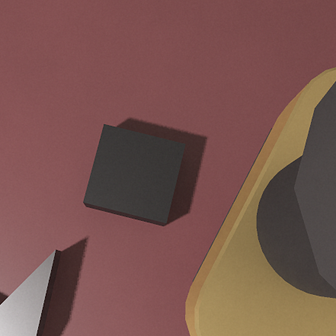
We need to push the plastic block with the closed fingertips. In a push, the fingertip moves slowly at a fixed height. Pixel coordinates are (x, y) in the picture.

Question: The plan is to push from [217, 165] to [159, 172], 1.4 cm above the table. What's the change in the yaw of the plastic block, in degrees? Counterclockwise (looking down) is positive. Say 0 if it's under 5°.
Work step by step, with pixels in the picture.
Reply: In the picture, it goes mostly left.
The center of mass is at [134, 176].
The push's line passes through the center of mass.
Pushing left, through the center of mass, slides it with almost no turn.
Answer: 0
